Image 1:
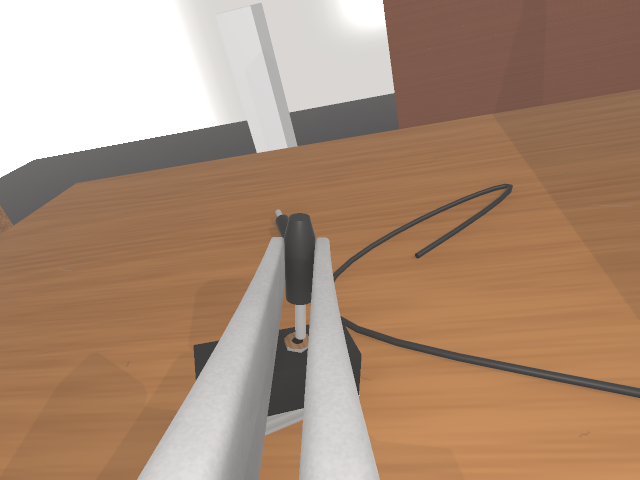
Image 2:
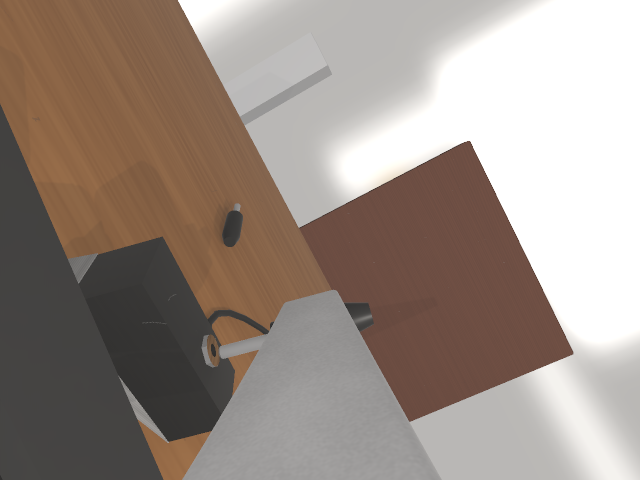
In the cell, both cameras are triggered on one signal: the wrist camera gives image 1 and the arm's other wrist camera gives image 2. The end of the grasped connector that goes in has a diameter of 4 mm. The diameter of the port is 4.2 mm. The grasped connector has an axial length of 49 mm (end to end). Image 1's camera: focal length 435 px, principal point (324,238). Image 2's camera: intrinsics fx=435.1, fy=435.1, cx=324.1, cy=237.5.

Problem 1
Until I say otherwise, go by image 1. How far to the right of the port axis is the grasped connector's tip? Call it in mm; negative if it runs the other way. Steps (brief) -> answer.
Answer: Tip at (300,337), port at (297,340)
Gap along the axis ≈ 1.9 mm
Pushed straight in, it lands at (300,341)
Its miss has a component of 3.1 px right
Scale that way ≈ 2.66 px/mm
Offset = 3.1 / 2.66 = 1.2 mm
Answer: 1.2
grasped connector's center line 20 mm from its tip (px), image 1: (300,292)
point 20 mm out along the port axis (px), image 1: (297,295)
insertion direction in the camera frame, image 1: [-0.02, 0.90, 0.44]
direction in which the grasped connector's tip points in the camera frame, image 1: [-0.02, 0.90, 0.44]
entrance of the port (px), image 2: (213,350)
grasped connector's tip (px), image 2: (220,353)
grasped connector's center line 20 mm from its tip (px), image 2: (281,336)
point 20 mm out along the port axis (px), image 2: (274,334)
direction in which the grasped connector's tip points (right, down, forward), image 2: [-0.96, 0.26, 0.05]
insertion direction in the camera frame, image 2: [-0.96, 0.26, 0.05]
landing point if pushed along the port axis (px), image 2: (214,354)
